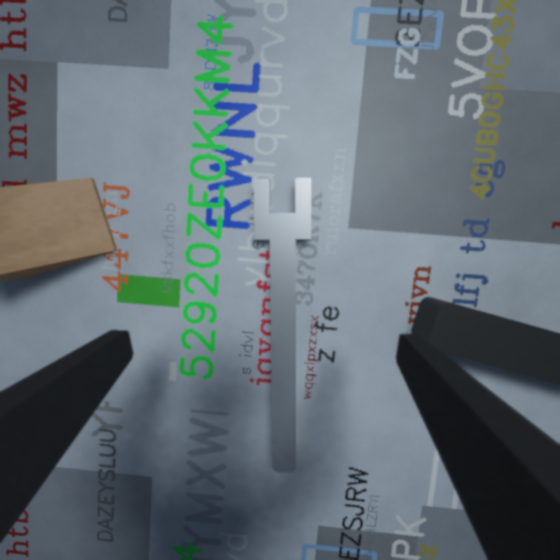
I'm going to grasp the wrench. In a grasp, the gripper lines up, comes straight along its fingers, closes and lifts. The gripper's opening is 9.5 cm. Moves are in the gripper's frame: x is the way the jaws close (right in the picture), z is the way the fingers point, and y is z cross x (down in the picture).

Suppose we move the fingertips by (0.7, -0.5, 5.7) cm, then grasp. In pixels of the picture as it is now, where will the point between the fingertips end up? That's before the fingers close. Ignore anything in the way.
(284, 276)

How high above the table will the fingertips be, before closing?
1.3 cm

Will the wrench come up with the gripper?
No.
